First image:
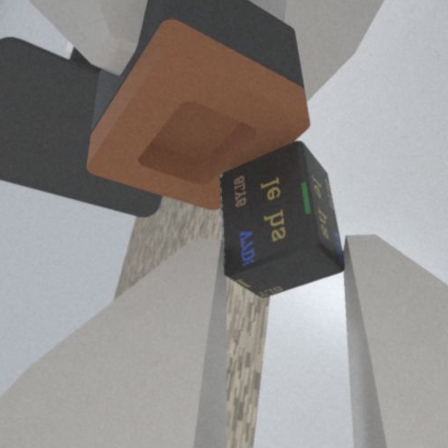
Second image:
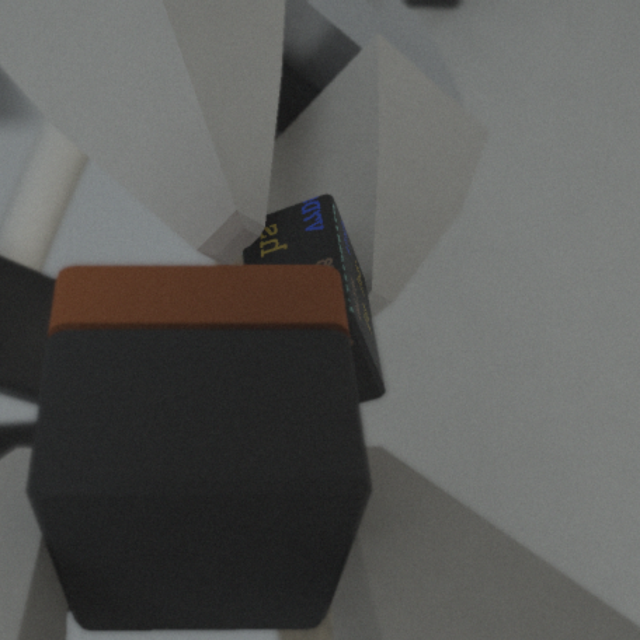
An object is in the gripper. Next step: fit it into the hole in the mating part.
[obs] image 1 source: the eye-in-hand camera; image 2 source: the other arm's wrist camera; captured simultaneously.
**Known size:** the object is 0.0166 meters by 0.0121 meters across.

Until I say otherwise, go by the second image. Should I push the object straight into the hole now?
Not yet. Turn the object 24.4° counterclockwise, as seen from its rear end. Move the object 14 mm left and 5 mm towards the camera. Then slide it straight in.
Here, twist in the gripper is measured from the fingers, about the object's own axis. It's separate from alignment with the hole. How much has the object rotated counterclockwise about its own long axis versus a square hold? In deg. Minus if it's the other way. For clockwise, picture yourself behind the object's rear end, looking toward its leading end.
27.2
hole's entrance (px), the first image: [196, 147]
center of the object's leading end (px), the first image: [274, 173]
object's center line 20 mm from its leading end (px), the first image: [286, 271]
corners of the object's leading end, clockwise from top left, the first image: [221, 173], [298, 139], [324, 172], [253, 201]
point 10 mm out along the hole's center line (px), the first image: [196, 195]
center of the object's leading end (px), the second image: [320, 373]
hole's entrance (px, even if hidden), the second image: [199, 370]
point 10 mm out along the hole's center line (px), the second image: [199, 303]
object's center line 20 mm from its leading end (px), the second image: [305, 255]
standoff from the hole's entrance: 2 mm
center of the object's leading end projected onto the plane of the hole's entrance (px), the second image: [322, 388]
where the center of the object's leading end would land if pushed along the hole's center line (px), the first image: [273, 163]
